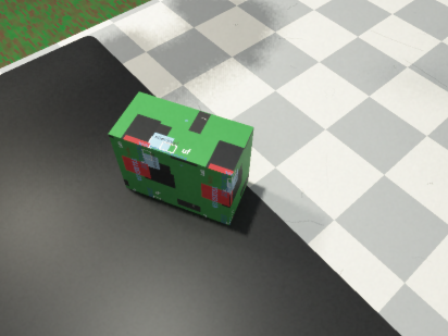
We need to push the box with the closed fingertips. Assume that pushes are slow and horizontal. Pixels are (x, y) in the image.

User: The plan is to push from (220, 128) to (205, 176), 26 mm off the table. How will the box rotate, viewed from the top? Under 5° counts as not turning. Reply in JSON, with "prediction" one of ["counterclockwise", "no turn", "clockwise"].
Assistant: {"prediction": "clockwise"}
